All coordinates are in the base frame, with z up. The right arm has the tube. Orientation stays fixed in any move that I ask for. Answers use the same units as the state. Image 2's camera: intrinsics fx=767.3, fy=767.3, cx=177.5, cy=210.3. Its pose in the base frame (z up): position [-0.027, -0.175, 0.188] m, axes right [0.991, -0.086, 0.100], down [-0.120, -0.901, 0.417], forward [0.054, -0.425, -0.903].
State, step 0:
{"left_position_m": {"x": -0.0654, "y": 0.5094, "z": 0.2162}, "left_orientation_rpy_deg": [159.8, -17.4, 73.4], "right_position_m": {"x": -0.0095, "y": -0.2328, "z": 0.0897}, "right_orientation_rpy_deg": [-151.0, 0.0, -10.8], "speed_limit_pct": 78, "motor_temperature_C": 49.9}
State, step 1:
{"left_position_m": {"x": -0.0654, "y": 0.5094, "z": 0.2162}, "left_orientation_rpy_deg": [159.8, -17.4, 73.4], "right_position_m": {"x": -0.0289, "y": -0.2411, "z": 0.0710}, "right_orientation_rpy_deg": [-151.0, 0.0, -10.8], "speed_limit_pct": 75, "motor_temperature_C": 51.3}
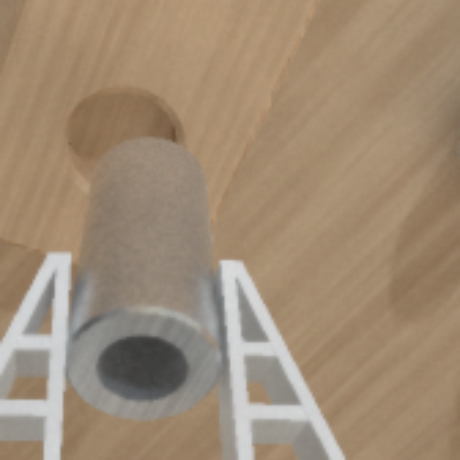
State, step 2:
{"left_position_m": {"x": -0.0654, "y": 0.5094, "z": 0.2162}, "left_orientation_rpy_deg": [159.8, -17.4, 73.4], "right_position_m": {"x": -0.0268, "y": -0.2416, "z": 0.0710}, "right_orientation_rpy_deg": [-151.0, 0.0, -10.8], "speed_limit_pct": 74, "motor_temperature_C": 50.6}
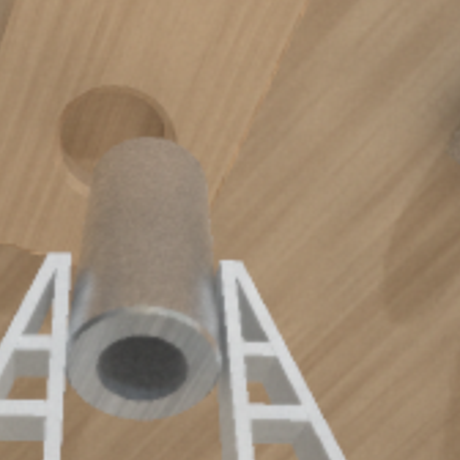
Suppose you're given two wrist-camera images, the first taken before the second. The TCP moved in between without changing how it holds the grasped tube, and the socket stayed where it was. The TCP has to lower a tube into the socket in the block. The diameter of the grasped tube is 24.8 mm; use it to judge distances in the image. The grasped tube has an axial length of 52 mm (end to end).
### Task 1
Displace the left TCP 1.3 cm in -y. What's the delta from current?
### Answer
{"x": 0.0000, "y": -0.0130, "z": 0.0000}
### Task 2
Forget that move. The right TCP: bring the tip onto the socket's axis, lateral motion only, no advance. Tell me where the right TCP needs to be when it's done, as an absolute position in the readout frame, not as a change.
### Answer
{"x": -0.0334, "y": -0.2407, "z": 0.0710}
